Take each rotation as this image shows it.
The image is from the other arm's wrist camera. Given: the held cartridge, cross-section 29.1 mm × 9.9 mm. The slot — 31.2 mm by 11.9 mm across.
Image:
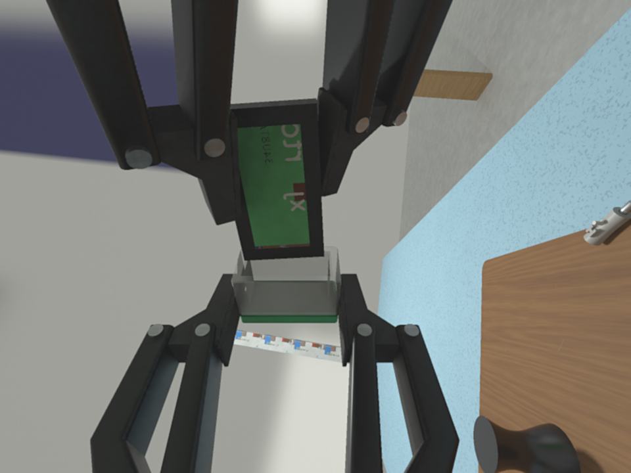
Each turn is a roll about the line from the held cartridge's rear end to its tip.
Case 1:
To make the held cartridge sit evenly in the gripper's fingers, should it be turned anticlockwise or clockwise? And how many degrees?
Anticlockwise, 31°
